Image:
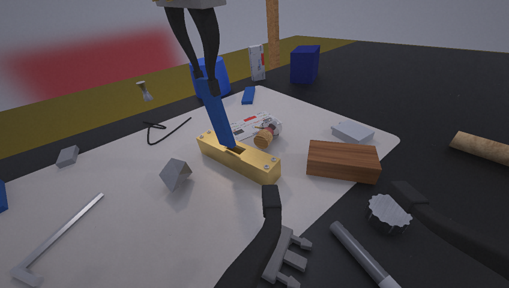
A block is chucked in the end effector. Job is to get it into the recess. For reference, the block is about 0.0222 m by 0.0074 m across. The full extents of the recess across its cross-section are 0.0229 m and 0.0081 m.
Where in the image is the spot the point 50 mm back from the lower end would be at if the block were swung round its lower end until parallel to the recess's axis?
(218, 105)
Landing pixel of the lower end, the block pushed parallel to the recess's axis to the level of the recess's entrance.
(229, 150)
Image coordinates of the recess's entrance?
(234, 148)
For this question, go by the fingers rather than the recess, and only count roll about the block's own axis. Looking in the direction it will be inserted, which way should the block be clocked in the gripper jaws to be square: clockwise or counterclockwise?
Clockwise
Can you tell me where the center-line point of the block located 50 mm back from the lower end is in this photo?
(213, 104)
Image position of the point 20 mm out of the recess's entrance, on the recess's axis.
(231, 134)
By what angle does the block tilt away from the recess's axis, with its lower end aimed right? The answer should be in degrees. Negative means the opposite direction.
+5
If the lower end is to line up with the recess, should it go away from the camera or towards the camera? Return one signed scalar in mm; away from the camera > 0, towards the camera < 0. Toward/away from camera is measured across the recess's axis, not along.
+2.2
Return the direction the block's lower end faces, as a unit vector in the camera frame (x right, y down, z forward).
[0.22, 0.82, 0.53]
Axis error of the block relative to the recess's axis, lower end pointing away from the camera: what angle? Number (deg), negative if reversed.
-7
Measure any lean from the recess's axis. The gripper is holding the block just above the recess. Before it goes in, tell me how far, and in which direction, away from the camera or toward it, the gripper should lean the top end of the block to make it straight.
7 degrees, toward the camera
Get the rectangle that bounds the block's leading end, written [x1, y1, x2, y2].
[219, 141, 236, 148]
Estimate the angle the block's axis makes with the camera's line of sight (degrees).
60 degrees
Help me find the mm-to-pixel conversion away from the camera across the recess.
0.5
